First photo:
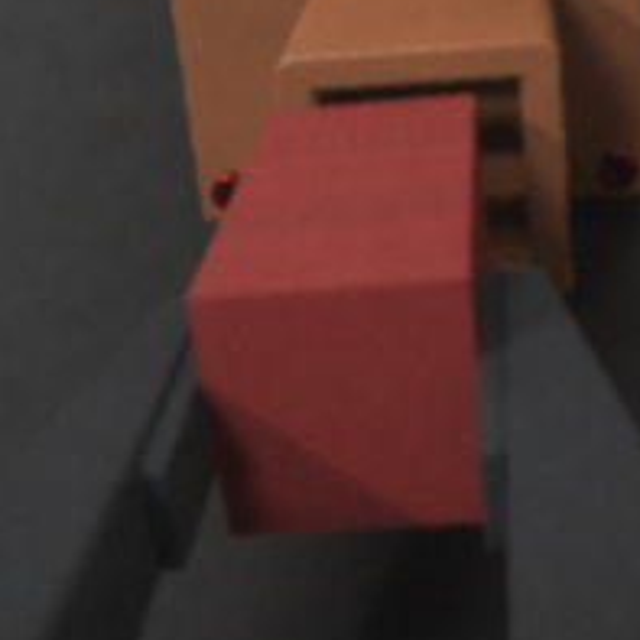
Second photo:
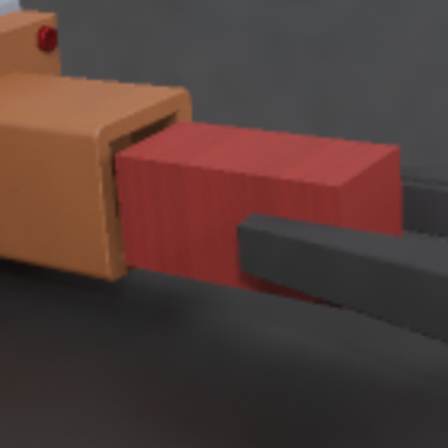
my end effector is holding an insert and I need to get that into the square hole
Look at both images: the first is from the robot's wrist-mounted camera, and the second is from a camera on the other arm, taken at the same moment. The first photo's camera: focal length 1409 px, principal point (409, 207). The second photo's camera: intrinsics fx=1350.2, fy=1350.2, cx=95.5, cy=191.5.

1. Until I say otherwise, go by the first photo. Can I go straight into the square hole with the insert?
No. Shift the insert 5.1 mm to the right and 0.8 mm nearer to the camera. Then guide it straight in.
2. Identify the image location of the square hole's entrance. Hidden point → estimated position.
(426, 183)
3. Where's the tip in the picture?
(383, 197)
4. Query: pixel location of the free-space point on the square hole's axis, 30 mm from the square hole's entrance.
(415, 285)
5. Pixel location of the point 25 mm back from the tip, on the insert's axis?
(367, 284)
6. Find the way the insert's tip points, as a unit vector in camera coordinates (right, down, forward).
[0.05, -0.38, 0.92]
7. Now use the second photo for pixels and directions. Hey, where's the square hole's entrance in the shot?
(151, 183)
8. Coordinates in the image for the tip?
(154, 191)
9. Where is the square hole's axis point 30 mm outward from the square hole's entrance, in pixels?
(268, 201)
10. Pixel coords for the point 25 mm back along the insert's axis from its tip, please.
(253, 207)
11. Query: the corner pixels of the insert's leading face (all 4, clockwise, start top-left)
(114, 154), (182, 121), (191, 225), (125, 265)
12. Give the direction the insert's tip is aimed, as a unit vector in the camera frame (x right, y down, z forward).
[-0.78, -0.13, 0.61]
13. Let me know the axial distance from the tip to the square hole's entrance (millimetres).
4.6
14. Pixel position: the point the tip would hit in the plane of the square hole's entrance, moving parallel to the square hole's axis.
(137, 189)
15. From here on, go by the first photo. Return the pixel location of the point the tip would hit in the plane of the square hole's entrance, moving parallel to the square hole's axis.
(385, 184)
